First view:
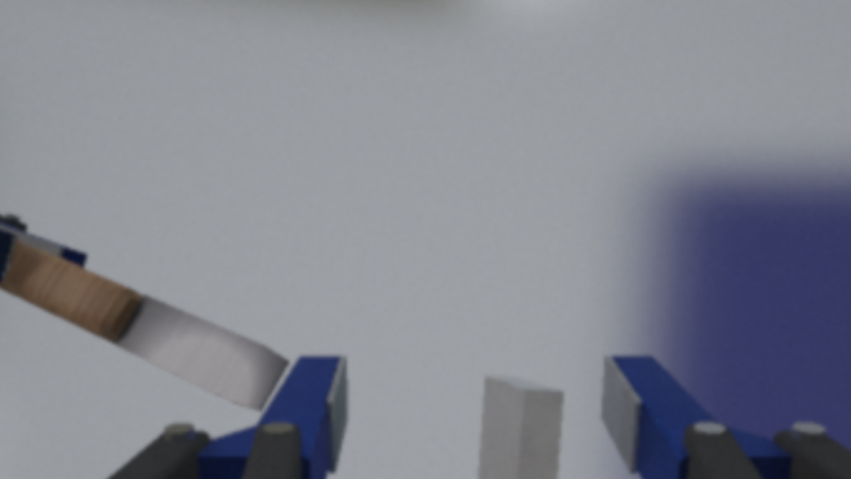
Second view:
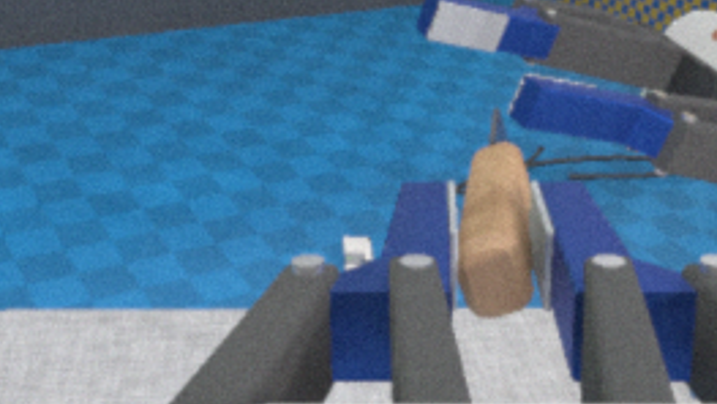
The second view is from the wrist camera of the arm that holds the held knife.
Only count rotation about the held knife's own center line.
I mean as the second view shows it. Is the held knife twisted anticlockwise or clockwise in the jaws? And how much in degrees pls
18° anticlockwise
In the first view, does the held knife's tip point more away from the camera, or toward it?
Toward
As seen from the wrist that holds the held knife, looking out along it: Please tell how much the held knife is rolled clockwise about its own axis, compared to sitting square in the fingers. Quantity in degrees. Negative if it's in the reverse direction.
-18
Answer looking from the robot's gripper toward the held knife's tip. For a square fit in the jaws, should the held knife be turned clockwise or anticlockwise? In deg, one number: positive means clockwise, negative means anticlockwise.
+18
